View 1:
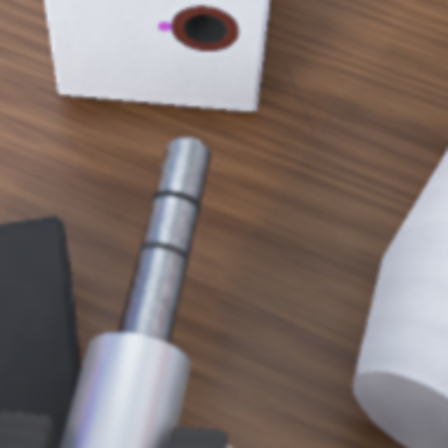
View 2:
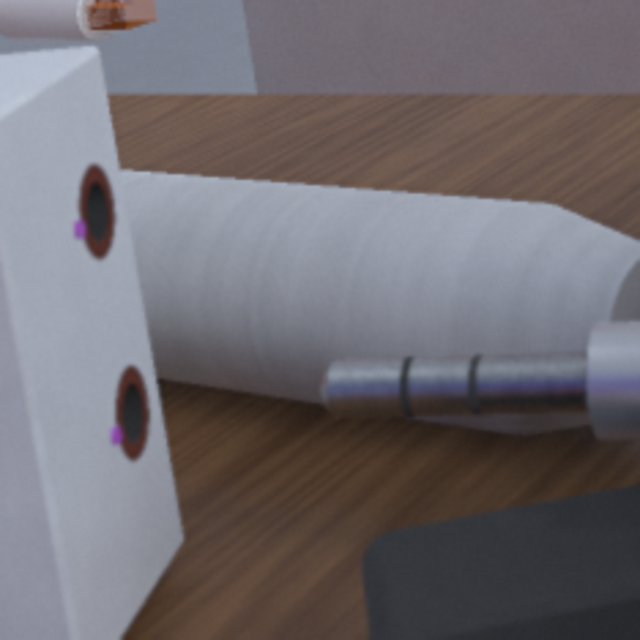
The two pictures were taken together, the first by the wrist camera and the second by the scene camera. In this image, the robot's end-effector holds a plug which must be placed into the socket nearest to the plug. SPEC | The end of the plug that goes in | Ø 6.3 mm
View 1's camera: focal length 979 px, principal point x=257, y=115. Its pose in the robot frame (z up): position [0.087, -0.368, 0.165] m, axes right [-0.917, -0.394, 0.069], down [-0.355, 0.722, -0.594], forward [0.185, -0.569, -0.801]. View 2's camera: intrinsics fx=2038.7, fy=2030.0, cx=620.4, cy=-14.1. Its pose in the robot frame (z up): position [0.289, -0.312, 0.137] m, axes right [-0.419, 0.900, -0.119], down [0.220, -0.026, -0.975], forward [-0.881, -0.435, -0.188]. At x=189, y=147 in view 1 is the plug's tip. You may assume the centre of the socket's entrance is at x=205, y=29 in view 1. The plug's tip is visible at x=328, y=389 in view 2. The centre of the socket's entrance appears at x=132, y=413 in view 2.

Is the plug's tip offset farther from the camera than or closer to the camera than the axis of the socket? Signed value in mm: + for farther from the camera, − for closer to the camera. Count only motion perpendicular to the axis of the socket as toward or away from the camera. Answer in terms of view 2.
-0.4
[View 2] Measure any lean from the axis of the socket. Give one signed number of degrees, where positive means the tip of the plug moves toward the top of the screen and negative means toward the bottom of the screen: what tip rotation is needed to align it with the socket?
-3
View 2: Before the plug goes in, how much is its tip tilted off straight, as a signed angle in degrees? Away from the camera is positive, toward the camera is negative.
+5°
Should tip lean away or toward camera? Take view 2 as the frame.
toward
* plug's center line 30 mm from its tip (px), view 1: x=139, y=355
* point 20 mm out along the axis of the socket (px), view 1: x=191, y=138
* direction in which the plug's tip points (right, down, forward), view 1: [0.16, -0.79, 0.59]
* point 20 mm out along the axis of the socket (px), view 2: x=310, y=399
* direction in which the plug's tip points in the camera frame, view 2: [-0.98, 0.07, 0.20]
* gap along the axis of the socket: 22.2 mm
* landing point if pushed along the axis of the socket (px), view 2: x=131, y=404
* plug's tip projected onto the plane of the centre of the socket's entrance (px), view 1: x=205, y=24
